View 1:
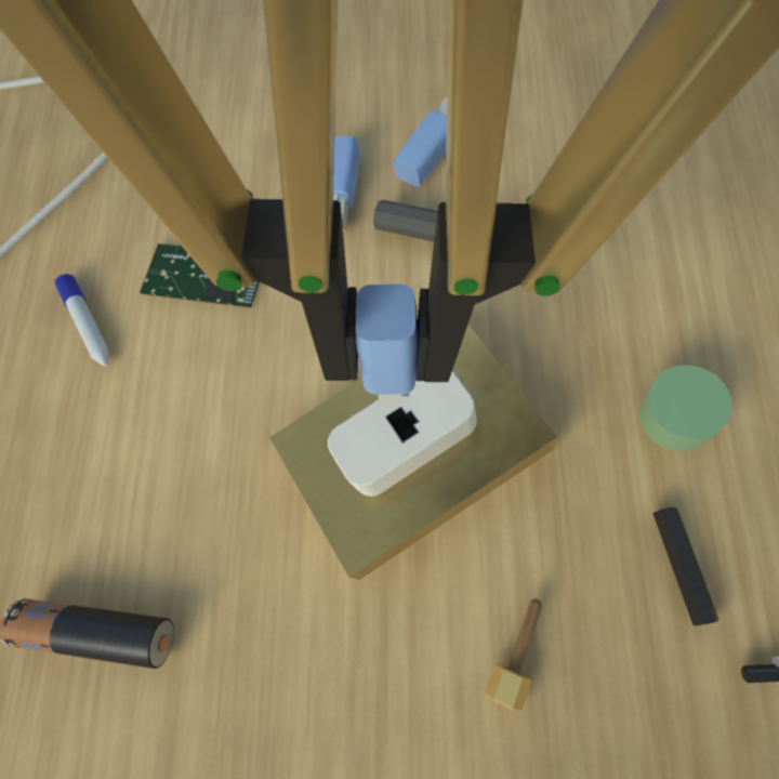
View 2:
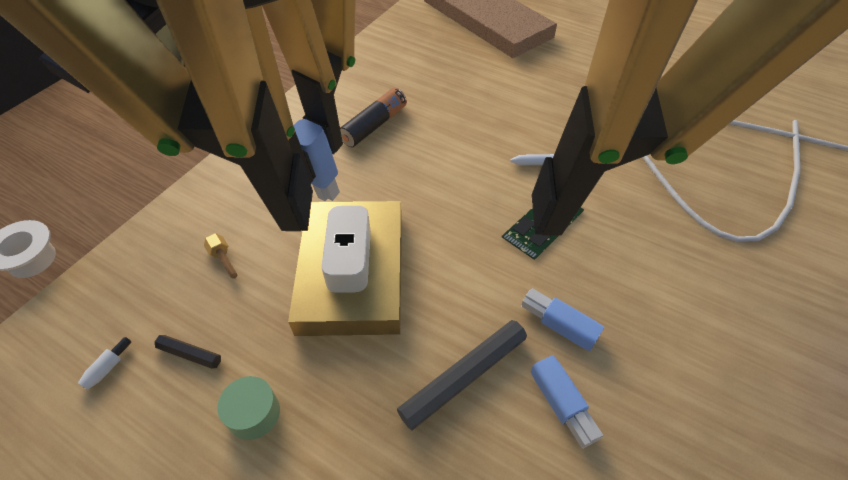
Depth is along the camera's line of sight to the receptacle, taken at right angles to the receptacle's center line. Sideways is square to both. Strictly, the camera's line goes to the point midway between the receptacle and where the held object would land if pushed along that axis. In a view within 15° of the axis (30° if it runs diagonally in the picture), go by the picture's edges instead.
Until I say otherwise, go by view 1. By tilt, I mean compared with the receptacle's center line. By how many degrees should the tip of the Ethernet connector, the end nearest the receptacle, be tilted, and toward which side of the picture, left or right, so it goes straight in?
8° to the right
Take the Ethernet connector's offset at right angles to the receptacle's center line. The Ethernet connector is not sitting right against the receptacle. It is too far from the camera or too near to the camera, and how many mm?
Too near to the camera, by 3.3 mm.
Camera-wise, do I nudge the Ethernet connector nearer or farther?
farther
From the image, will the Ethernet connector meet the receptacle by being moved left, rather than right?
Yes
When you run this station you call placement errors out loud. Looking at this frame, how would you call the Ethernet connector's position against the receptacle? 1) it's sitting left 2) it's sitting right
2
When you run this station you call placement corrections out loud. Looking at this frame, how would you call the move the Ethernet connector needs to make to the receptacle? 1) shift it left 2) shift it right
1
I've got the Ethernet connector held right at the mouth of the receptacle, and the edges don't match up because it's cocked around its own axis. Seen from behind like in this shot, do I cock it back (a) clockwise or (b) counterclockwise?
b
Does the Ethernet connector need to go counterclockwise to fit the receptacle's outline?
Yes
